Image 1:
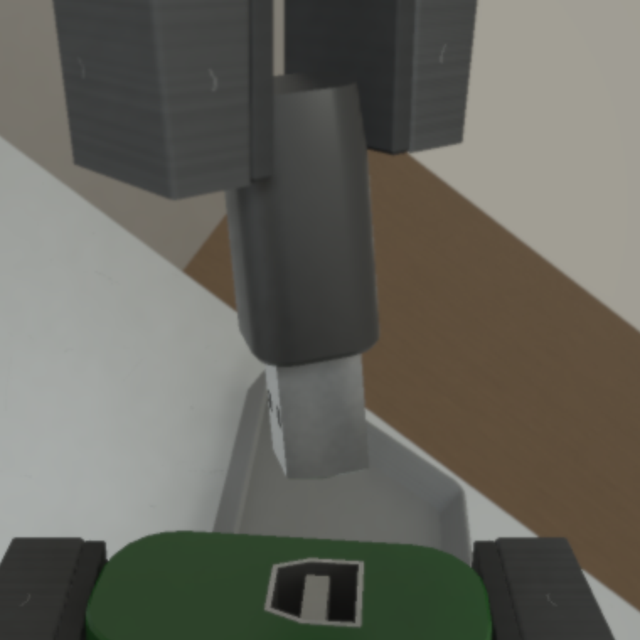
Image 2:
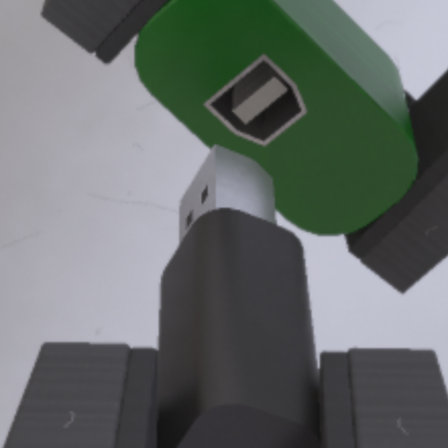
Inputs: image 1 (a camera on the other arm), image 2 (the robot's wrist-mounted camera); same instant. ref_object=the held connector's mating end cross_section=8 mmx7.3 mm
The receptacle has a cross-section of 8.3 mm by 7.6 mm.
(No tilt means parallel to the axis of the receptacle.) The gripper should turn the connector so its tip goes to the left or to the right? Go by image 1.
So the tip goes to the left.

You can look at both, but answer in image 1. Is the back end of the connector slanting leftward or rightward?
It slants leftward.

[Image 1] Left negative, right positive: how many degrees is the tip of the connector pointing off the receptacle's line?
5°

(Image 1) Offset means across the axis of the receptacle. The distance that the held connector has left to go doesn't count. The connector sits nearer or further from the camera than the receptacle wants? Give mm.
Further, 4.5 mm.

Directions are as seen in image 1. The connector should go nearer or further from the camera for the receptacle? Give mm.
Nearer, 4.5 mm.

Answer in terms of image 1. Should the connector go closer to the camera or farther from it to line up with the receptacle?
Closer

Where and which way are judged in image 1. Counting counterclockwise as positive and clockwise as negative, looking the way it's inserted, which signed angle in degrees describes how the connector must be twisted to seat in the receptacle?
-19°

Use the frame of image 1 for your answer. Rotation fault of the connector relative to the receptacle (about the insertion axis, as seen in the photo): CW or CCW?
CCW

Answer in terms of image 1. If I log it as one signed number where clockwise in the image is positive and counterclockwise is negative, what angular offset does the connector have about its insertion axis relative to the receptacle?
-19°
